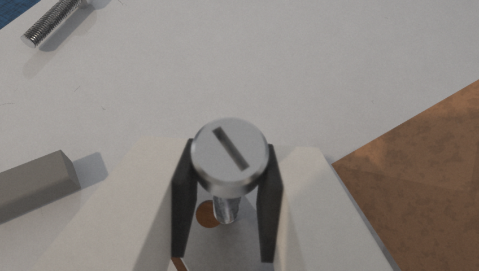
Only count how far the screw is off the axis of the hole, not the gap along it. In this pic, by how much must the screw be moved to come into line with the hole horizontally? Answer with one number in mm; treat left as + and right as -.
+5.1 mm
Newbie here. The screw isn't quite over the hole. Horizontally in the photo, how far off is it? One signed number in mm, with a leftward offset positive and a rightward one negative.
-5.1 mm
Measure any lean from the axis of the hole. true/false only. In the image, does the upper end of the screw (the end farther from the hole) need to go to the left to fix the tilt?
false
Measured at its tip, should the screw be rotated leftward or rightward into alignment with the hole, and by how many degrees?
Leftward, 2.1°
